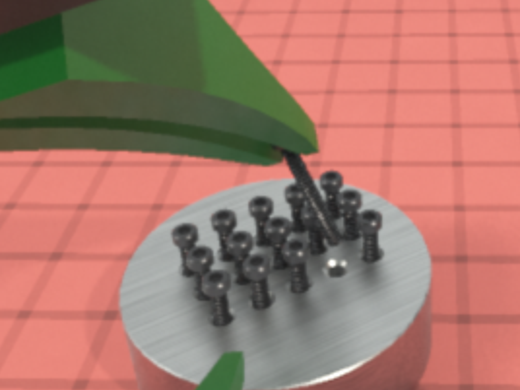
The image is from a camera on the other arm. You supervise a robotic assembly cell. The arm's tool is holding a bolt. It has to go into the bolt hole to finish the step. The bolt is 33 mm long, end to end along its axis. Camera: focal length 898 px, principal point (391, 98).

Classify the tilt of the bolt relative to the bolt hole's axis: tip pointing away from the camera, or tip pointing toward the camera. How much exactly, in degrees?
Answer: toward, 4 degrees

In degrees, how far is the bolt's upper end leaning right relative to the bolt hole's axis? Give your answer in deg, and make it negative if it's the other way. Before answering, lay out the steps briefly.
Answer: Tip at (335, 241)
20 mm back along its center line: (302, 176)
If it were straight, that would be at (330, 173)
The difference has a component of 28.6 px left
At about 4.43 px/mm, that's 28.6 / 4.43 = 6.5 mm
Its upper end leans asin(6.5 / 20) = 19° that way, so its tip points right
Final answer: -19

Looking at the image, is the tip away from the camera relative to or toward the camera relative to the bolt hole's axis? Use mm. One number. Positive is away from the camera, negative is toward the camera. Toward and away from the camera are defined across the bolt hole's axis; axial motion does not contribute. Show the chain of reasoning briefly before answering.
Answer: Tip at (335, 241), bolt hole at (336, 268)
Gap along the axis ≈ 7.9 mm
Pushed straight in, it lands at (337, 267)
Its miss has a component of 1.5 px away from the camera
Scale that way ≈ 2.77 px/mm
Offset = 1.5 / 2.77 = 0.5 mm
Final answer: 0.5
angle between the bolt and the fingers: 45 degrees
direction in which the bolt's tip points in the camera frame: [0.35, 0.82, 0.46]
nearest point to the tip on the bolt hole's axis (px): (334, 243)
